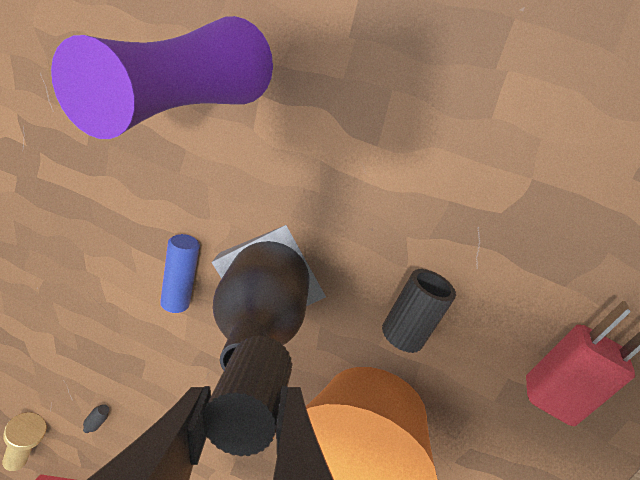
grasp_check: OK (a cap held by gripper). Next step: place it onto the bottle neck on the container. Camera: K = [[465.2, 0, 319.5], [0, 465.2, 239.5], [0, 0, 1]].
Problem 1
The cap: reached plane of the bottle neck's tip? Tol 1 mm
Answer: Yes
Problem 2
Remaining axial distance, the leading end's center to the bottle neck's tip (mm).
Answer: 0.7 mm
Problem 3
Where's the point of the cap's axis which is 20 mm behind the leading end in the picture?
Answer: (247, 400)
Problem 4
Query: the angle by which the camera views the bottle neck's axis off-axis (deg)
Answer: 33
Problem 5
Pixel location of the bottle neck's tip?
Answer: (239, 361)
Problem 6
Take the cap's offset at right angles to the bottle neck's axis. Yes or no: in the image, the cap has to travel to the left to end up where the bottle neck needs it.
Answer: Yes
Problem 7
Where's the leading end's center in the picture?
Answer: (262, 363)
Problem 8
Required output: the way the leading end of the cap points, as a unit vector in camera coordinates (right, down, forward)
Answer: [0.08, -0.28, 0.96]
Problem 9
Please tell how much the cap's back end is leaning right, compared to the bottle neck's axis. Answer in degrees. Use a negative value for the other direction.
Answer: -3
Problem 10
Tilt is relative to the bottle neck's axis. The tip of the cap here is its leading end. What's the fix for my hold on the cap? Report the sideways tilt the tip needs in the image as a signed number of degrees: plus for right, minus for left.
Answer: -3°
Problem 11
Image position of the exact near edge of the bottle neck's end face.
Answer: (244, 344)
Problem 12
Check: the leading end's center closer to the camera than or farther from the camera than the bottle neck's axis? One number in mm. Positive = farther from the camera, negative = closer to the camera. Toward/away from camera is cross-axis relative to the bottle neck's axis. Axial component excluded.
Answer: -2.4
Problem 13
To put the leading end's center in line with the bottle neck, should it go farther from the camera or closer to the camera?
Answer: Farther
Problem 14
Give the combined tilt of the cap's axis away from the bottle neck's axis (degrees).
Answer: 3
